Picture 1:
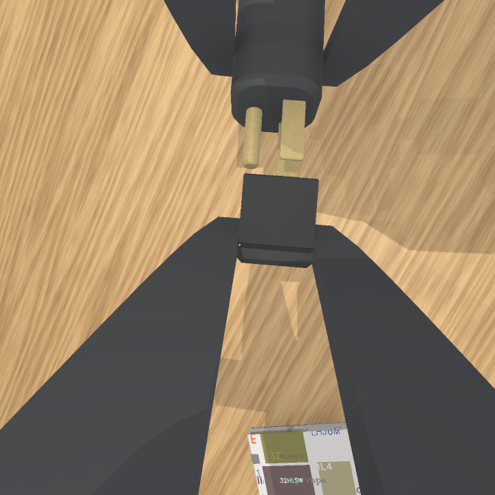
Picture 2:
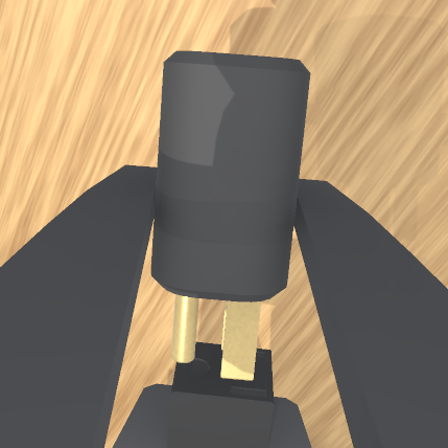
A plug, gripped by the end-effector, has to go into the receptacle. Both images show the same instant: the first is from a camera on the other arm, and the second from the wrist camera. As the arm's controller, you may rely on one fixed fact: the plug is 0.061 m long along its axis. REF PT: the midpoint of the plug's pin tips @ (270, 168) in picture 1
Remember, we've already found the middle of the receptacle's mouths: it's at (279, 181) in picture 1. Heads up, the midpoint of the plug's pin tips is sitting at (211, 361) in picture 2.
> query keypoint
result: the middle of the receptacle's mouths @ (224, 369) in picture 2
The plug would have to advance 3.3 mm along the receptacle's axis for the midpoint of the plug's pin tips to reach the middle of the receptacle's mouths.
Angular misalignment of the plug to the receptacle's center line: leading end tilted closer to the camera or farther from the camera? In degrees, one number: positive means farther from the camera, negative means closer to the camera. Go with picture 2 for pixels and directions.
-12
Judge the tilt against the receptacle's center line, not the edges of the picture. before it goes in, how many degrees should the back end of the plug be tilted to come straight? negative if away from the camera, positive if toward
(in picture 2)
+12°
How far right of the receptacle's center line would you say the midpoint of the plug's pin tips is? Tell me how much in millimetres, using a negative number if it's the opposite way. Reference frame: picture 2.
-2.8
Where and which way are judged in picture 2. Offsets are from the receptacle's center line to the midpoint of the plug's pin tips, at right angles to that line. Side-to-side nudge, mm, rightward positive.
2.8 mm
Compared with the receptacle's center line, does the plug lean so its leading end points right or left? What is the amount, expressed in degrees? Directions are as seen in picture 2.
right, 1 degree
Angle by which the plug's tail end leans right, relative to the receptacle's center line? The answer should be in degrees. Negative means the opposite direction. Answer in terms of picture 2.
-1
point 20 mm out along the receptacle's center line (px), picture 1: (284, 113)
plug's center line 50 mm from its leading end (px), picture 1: (279, 19)
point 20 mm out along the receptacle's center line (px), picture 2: (233, 286)
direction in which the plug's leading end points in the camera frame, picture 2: [-0.07, 0.97, 0.22]
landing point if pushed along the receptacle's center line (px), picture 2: (209, 374)
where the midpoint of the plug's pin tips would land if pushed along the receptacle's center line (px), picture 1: (269, 179)
